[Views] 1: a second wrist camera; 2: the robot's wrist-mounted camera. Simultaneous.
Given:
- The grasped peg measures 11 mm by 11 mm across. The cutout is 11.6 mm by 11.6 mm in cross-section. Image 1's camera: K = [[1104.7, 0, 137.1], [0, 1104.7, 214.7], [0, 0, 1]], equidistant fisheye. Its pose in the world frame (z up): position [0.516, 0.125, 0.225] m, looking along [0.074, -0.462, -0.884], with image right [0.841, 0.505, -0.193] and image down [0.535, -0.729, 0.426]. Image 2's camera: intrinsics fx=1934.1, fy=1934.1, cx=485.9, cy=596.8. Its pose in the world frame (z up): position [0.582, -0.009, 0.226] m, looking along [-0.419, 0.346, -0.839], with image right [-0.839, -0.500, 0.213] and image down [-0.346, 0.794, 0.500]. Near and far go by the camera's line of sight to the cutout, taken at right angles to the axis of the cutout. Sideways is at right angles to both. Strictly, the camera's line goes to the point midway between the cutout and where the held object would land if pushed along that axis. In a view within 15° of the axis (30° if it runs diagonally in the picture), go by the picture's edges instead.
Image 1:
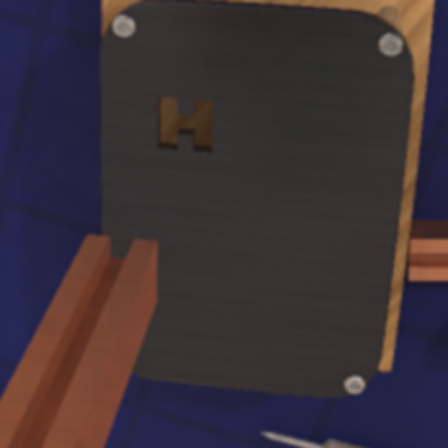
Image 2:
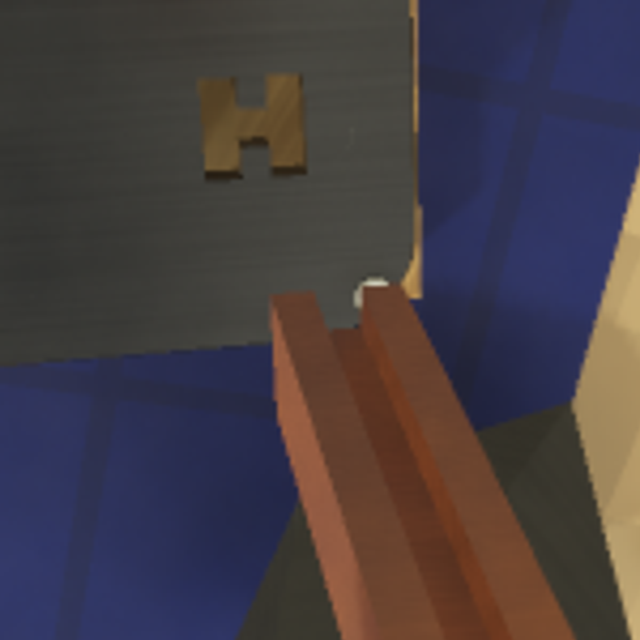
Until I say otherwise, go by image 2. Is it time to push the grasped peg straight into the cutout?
Yes. It's lined up and straight, so guide it straight in.
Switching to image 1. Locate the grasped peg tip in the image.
(122, 268)
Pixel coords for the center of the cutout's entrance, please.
(185, 124)
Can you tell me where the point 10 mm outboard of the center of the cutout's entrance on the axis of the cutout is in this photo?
(177, 142)
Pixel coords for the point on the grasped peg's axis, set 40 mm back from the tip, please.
(57, 416)
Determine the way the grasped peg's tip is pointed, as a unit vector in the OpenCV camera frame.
[0.19, -0.43, 0.88]
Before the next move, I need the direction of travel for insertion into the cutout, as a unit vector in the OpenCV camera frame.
[0.19, -0.43, 0.88]
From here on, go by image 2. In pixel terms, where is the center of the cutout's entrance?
(254, 128)
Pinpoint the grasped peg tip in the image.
(338, 350)
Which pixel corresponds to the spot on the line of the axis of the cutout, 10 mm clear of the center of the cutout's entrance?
(264, 155)
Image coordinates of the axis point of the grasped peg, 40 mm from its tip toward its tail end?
(428, 585)
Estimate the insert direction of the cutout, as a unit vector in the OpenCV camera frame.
[-0.21, -0.50, 0.84]
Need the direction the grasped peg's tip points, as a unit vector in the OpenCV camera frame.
[-0.21, -0.50, 0.84]
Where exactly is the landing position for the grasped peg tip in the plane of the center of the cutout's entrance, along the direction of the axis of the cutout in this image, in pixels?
(253, 126)
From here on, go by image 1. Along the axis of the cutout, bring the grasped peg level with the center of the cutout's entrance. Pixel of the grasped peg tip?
(185, 125)
